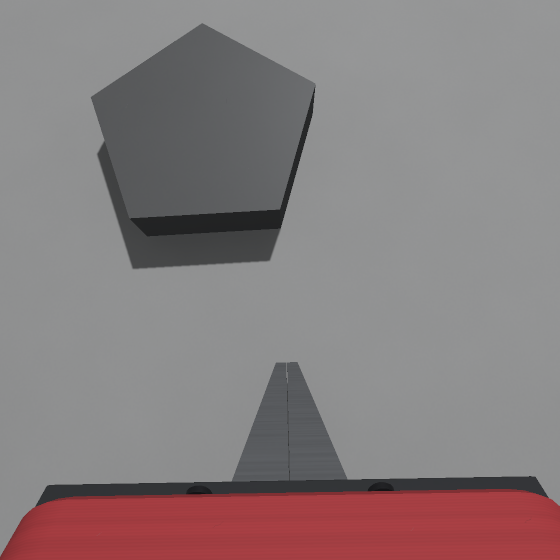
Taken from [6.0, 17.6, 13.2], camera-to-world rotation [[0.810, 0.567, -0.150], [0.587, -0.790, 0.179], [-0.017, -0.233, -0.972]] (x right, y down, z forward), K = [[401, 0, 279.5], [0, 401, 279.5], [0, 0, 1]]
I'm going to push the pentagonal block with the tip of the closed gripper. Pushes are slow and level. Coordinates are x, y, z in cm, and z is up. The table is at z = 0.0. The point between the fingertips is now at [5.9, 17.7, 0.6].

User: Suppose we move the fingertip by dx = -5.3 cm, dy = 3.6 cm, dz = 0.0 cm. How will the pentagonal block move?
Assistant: It slides along with almost no turn.

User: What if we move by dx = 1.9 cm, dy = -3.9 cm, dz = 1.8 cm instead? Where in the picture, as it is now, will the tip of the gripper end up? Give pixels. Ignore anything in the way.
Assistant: [256, 552]

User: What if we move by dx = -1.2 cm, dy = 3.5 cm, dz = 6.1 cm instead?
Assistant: [345, 158]

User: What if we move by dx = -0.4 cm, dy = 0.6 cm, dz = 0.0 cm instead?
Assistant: [285, 346]
